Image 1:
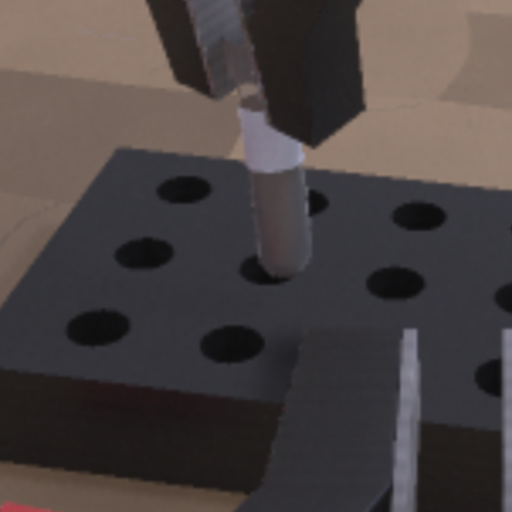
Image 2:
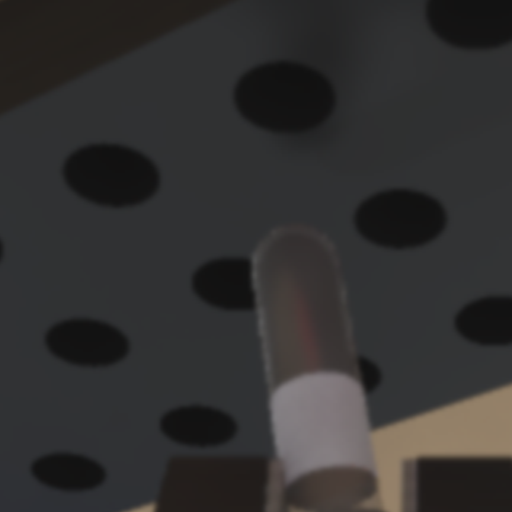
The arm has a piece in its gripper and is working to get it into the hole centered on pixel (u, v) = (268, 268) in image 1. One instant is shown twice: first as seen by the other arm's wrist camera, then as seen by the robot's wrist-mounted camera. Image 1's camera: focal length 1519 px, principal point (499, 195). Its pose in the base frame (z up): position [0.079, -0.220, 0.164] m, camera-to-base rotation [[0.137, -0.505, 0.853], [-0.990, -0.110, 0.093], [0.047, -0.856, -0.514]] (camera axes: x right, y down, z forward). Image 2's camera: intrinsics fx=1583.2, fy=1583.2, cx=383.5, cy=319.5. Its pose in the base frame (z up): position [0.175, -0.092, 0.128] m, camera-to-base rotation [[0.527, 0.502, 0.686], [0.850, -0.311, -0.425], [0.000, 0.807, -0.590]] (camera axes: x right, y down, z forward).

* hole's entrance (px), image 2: (400, 219)
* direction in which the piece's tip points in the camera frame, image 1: [0.05, 0.92, 0.40]
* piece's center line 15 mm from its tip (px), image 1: (278, 189)
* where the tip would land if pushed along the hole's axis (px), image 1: (289, 309)
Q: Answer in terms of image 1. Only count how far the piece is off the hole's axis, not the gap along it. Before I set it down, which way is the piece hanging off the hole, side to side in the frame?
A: Right
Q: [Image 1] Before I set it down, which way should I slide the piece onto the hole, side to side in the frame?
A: Left
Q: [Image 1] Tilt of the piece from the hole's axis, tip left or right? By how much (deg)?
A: 4.5 degrees right
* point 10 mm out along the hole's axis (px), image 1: (267, 218)
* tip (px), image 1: (288, 274)
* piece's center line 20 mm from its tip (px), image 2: (317, 400)
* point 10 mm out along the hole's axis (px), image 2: (401, 294)
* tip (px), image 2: (290, 233)
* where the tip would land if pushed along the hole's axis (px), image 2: (293, 182)
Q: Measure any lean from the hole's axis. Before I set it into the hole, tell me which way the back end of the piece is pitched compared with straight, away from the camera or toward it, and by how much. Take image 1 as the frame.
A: Away from the camera by 8.1°
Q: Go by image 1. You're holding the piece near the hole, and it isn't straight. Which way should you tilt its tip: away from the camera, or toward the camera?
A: away
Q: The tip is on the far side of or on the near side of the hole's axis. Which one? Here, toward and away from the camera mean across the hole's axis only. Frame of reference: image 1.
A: near side
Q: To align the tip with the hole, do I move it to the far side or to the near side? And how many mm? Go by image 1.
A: 12.3 mm to the far side
